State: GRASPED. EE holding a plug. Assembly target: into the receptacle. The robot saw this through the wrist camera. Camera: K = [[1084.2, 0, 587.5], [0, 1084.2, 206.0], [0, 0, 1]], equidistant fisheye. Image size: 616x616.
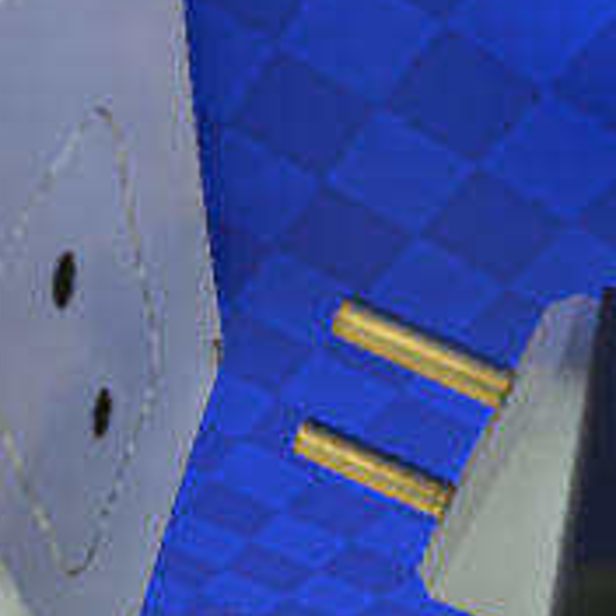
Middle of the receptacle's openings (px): (83, 351)
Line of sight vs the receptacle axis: 68 degrees
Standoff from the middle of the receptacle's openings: 21.8 mm
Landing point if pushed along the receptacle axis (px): (119, 346)
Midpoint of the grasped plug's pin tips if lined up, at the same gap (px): (298, 384)
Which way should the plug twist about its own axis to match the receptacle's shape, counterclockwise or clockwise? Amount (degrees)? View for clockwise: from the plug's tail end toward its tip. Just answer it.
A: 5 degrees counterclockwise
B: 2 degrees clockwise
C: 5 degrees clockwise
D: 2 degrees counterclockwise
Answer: A
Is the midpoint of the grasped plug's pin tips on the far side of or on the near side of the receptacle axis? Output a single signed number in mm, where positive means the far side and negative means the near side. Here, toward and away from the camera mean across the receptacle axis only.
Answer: 9.9
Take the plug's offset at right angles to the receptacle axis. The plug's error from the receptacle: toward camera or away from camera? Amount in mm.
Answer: Away from camera, 9.9 mm.
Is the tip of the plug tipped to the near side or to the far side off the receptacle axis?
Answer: Near side
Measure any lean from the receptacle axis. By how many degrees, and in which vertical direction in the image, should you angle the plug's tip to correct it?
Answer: 18° down
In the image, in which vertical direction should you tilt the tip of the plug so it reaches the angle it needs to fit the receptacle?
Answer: Down
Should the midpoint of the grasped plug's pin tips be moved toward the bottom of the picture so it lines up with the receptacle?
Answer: Yes
